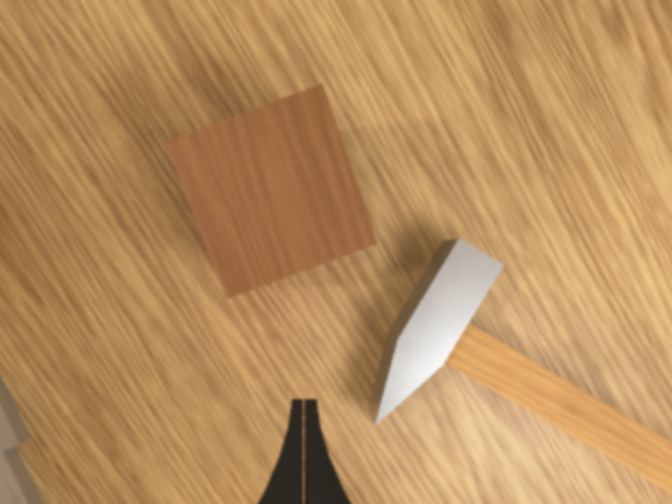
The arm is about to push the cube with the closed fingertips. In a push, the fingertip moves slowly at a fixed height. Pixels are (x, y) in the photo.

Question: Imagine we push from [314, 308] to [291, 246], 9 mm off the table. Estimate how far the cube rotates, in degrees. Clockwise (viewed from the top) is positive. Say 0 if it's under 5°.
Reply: 0
